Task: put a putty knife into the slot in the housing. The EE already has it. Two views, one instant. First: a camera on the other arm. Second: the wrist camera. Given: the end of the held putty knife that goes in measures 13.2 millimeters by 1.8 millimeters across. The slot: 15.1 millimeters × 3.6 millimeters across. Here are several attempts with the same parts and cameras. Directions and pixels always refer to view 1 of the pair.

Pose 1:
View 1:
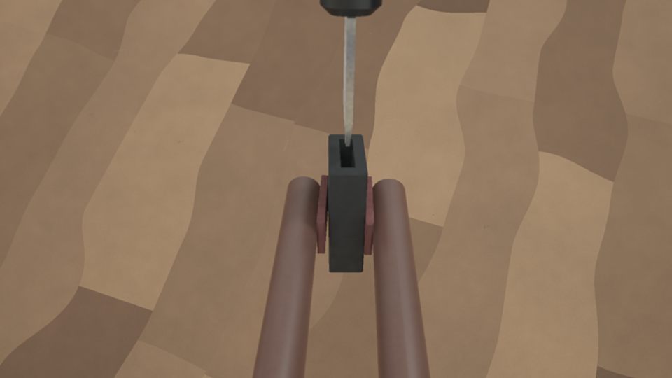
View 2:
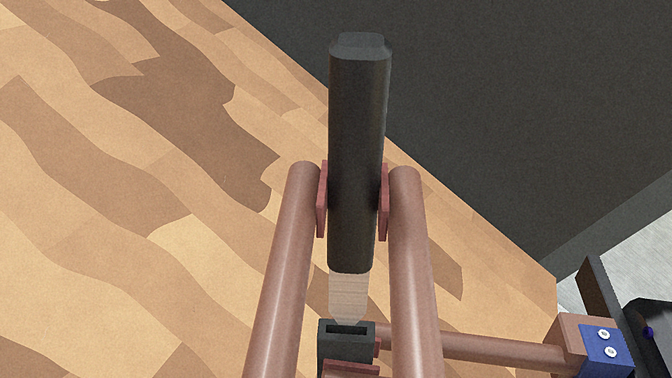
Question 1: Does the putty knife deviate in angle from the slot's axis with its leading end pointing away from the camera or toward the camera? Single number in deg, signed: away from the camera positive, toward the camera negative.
0
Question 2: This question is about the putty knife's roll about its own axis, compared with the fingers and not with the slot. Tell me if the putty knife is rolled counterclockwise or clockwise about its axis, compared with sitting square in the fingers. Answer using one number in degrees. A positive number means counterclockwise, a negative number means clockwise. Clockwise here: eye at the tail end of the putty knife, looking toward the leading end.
0
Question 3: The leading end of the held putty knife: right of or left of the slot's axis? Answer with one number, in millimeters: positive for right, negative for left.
0
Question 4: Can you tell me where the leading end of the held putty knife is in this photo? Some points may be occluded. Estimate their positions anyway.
(347, 140)
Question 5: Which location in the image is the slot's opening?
(346, 152)

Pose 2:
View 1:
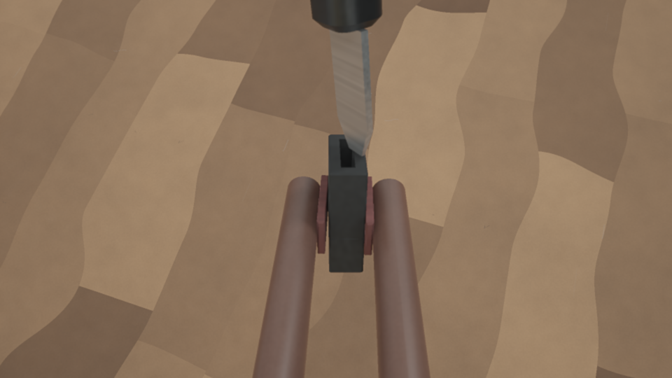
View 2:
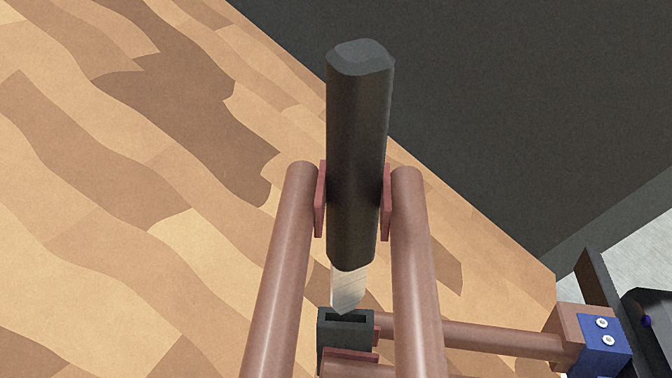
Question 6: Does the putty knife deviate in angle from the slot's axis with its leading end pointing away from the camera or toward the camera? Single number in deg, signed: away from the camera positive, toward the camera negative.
0
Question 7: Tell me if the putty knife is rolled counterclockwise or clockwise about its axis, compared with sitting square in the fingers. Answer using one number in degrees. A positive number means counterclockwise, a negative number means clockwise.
+31
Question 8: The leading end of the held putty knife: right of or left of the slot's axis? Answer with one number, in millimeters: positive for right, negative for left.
+3
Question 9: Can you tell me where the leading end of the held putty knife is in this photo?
(356, 151)
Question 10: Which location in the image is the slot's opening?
(346, 152)
